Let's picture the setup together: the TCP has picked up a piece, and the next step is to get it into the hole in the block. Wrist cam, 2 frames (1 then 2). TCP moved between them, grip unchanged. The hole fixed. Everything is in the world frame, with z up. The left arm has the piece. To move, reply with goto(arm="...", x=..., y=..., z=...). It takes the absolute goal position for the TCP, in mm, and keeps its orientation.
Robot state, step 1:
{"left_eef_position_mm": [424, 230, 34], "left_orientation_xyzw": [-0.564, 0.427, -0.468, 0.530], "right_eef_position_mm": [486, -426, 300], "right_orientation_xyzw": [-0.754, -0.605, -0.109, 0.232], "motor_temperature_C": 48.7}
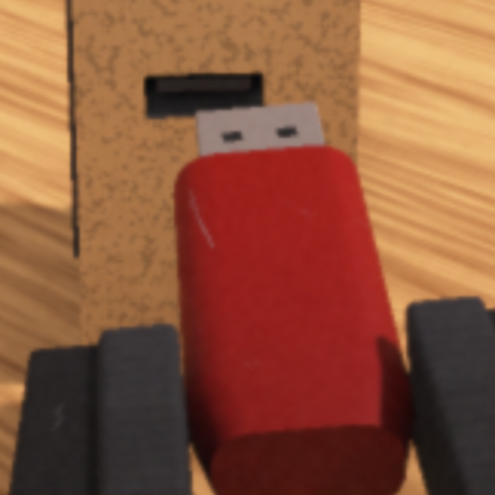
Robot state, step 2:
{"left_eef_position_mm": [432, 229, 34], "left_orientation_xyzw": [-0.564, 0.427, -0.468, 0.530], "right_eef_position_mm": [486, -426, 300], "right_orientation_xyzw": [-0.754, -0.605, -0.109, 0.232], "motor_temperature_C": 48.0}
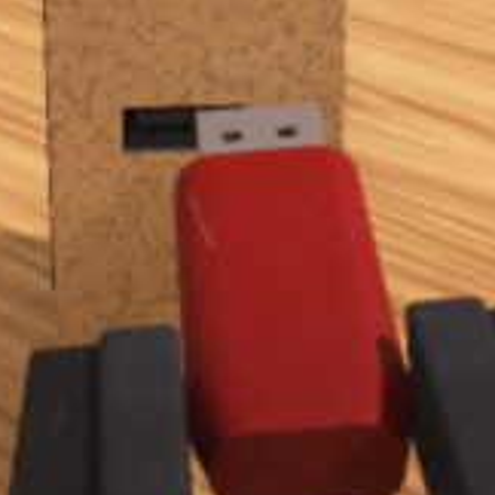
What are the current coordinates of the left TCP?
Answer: [432, 229, 34]
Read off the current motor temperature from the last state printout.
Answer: 48.0 C
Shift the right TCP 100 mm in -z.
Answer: goto(arm="right", x=486, y=-426, z=200)
